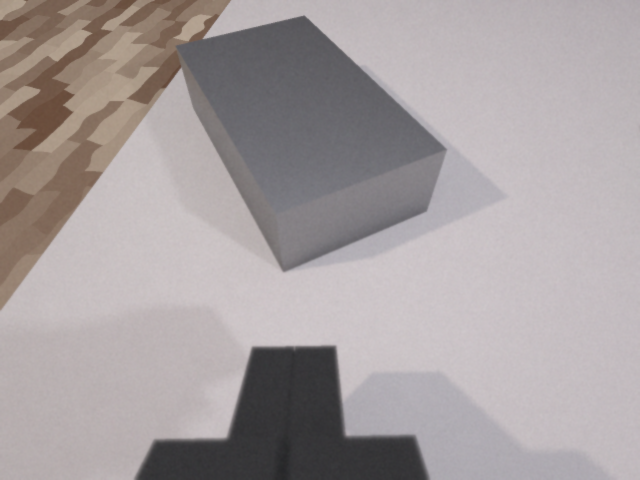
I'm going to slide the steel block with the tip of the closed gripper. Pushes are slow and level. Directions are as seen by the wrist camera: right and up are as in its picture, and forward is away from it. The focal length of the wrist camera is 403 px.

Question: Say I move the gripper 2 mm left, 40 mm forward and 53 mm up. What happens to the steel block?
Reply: It slides along with almost no turn.

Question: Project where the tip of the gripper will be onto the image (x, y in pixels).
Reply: (296, 178)

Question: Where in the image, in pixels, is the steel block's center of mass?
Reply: (295, 124)

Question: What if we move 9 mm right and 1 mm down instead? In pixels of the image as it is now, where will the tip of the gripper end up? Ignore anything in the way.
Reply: (333, 379)

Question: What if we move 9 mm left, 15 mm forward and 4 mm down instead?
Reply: (265, 371)
